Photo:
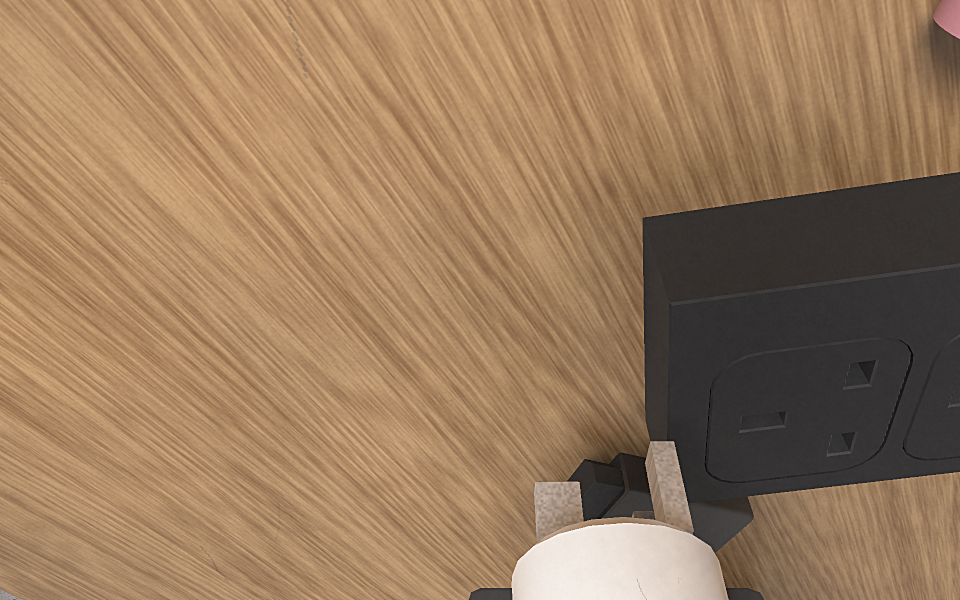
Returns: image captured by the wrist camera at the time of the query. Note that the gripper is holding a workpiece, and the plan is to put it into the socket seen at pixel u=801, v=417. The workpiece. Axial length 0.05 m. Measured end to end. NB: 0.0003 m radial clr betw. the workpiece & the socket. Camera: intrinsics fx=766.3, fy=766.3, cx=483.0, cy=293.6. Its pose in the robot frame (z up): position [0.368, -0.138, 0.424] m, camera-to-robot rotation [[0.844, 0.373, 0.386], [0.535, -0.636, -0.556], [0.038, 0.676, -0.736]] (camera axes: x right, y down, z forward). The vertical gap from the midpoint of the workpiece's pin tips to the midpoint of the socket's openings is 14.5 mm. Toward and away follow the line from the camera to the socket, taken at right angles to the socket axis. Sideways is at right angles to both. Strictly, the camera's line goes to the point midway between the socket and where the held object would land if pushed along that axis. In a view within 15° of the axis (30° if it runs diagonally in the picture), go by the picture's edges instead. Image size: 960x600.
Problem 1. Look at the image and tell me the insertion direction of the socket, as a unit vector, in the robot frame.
[0.00, 0.00, -1.00]
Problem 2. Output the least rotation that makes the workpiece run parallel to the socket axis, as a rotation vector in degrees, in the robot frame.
[-1, 2, 0]
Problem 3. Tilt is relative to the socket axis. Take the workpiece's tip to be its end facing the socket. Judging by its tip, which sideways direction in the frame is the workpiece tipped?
Right
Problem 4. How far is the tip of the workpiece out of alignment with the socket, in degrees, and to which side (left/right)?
2 degrees, right
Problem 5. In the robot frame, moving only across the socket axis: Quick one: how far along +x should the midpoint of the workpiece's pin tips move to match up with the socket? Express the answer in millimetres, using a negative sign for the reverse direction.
36.5
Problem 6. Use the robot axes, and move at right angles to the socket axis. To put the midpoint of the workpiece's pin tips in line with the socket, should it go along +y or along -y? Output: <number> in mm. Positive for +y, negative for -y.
22.7
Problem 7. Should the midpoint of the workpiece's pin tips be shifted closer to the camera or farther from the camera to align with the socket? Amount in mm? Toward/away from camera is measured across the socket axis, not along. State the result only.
Farther, 15.5 mm
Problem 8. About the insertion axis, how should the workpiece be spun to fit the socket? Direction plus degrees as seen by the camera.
CCW 9°
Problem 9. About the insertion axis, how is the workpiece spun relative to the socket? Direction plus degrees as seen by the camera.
CW 9°
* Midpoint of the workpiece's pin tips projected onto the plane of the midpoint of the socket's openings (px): x=586, y=422
